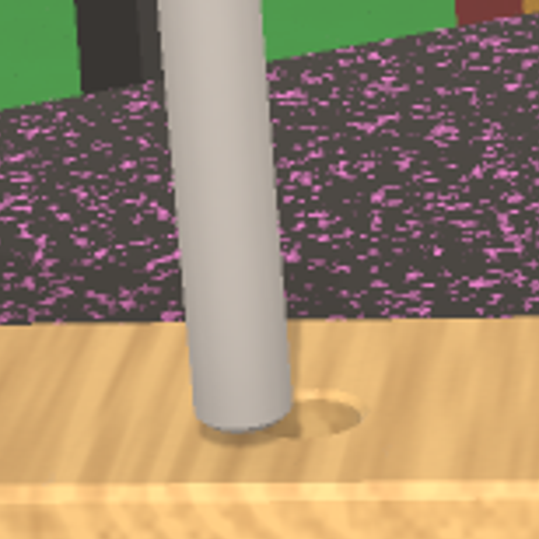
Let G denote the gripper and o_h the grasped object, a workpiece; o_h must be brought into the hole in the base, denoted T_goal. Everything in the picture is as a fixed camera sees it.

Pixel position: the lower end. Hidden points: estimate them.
[244, 415]
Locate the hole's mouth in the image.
[308, 413]
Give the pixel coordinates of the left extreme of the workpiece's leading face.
[204, 418]
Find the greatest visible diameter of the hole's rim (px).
105
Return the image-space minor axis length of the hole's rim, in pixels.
42
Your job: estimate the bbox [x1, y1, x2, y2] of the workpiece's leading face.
[204, 398, 283, 433]
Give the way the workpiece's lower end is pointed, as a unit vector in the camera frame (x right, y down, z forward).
[0.07, 0.96, 0.27]
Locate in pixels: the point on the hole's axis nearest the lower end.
[306, 388]
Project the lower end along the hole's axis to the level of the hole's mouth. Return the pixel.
[245, 441]
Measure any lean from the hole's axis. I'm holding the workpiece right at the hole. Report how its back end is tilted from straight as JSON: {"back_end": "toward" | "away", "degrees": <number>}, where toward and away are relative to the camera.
{"back_end": "toward", "degrees": 2}
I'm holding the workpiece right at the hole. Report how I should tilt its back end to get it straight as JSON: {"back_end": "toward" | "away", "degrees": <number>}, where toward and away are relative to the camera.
{"back_end": "away", "degrees": 2}
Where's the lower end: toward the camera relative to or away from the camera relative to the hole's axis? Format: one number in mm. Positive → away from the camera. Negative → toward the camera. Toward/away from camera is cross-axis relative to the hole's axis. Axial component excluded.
-3
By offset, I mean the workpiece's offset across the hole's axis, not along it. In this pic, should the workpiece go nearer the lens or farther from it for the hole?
Farther
